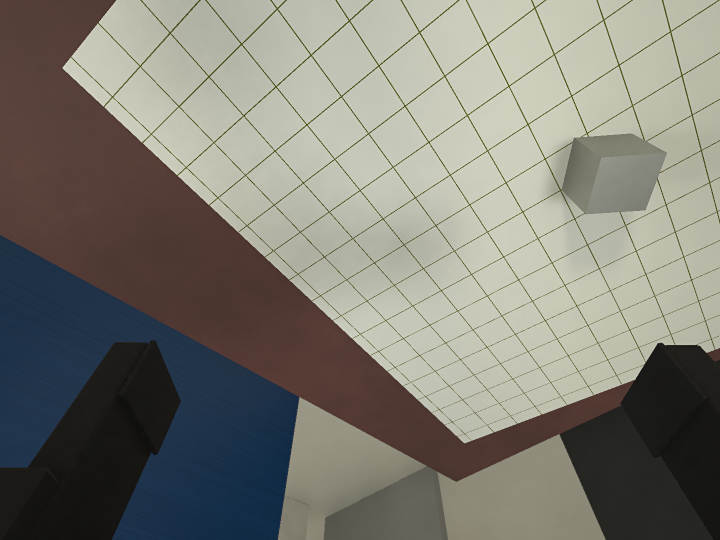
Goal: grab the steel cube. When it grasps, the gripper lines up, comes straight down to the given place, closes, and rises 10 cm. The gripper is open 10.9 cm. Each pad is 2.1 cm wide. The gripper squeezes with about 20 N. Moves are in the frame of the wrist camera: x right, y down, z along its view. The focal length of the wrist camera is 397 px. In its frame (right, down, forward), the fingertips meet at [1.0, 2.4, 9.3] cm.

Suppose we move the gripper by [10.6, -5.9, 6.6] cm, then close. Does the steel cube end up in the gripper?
Yes

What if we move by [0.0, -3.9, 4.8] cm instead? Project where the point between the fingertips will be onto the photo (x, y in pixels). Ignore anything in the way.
[388, 227]

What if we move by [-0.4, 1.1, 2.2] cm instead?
[381, 391]

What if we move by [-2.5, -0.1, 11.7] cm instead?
[332, 313]

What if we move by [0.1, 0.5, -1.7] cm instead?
[420, 422]

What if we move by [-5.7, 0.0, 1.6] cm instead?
[186, 358]

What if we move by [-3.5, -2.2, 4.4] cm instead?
[287, 276]

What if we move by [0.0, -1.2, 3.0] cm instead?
[392, 308]
